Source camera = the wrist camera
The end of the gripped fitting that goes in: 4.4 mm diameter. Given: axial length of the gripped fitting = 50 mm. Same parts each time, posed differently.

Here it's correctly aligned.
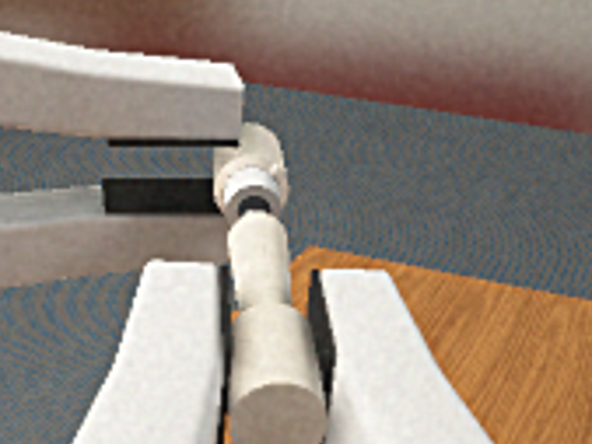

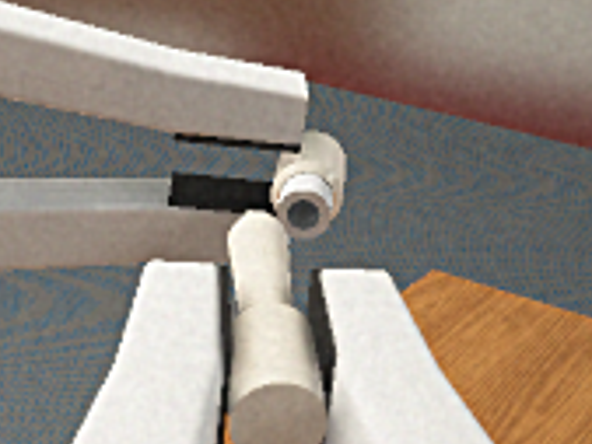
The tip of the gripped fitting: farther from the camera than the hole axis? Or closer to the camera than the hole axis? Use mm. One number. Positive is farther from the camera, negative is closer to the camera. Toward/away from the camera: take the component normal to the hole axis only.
-1.7
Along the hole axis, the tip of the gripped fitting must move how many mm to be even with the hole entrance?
10.7 mm

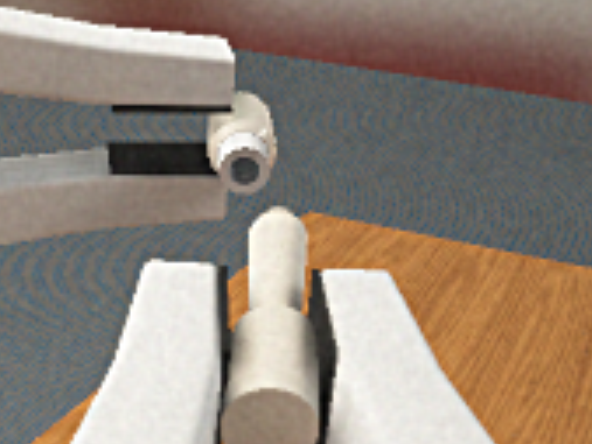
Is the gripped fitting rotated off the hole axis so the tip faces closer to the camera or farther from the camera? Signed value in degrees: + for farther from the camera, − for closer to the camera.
1
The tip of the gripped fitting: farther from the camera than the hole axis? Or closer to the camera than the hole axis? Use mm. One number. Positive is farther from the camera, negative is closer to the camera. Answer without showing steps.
-1.7
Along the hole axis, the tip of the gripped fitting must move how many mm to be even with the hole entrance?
23.1 mm
